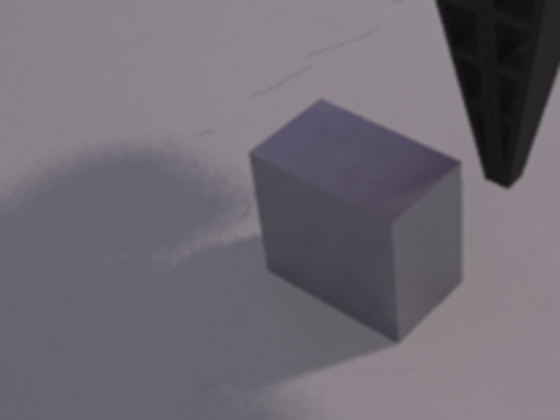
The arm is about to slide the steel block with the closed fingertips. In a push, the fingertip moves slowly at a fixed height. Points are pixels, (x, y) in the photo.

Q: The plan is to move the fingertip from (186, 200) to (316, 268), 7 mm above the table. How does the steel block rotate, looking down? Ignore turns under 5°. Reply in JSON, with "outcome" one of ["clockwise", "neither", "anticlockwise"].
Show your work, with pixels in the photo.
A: In the photo, it goes mostly right.
The center of mass is at (359, 219). Projected to the push's height, it's at (362, 255).
The push's line passes below the center of mass.
Pushing right, below the center of mass, turns it counterclockwise.
Answer: {"outcome": "anticlockwise"}
